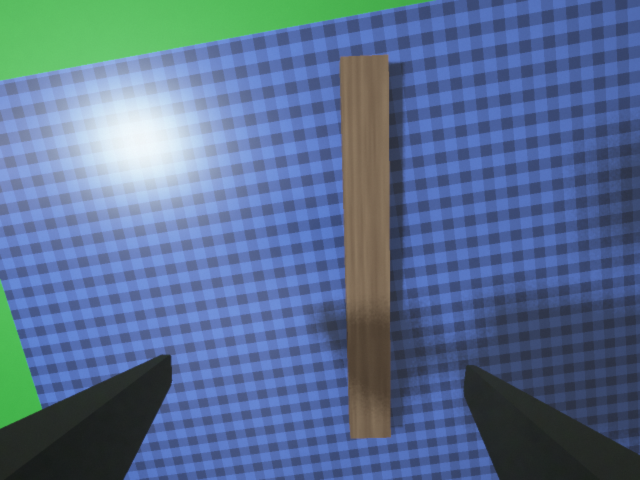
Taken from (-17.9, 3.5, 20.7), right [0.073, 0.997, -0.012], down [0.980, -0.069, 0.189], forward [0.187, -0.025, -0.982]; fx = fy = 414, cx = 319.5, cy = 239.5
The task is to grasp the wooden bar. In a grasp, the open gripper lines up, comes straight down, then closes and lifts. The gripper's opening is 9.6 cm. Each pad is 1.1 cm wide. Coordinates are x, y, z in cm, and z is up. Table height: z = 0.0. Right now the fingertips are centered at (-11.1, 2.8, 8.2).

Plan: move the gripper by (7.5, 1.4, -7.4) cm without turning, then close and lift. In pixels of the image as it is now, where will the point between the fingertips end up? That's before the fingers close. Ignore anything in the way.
(356, 431)

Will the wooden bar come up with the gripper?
Yes.

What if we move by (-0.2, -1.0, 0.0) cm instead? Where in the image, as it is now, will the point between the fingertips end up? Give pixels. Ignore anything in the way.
(285, 369)

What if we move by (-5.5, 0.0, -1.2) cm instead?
(306, 202)

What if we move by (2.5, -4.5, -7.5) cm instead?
(237, 351)
